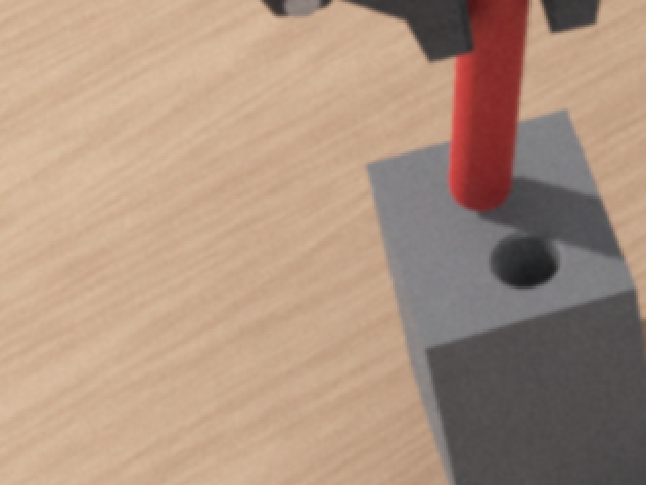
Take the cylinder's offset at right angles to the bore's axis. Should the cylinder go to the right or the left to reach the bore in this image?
The right
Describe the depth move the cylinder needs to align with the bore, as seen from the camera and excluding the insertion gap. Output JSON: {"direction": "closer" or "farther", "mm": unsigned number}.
{"direction": "closer", "mm": 14.2}
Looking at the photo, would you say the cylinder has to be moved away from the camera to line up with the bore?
No
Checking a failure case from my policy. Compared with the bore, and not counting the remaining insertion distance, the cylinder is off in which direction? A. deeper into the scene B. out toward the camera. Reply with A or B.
A
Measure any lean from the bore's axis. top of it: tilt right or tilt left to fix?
left
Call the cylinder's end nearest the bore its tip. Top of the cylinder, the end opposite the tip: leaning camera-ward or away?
Camera-ward
